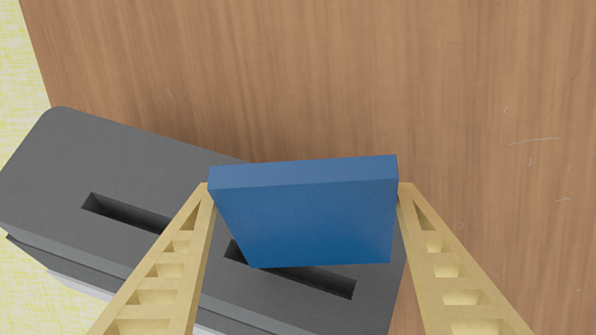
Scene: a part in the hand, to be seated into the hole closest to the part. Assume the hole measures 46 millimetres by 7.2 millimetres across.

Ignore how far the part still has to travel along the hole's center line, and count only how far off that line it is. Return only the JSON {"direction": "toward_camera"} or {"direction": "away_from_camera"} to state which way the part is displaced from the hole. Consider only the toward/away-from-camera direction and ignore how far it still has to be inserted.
{"direction": "away_from_camera"}

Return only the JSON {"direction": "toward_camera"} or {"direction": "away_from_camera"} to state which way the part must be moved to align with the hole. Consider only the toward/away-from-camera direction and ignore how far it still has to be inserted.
{"direction": "toward_camera"}

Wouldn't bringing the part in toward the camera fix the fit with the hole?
Yes

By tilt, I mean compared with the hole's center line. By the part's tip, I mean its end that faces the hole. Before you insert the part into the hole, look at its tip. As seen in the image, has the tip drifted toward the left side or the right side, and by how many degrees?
The right side, 7 degrees

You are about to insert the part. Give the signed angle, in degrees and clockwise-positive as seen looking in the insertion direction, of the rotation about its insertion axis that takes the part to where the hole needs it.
+19°

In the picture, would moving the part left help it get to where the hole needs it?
Yes

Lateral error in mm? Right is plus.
10 mm

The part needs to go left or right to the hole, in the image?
Left

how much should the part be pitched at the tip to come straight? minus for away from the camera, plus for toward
-2°

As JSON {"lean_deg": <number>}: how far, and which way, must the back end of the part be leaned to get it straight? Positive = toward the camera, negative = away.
{"lean_deg": 2}
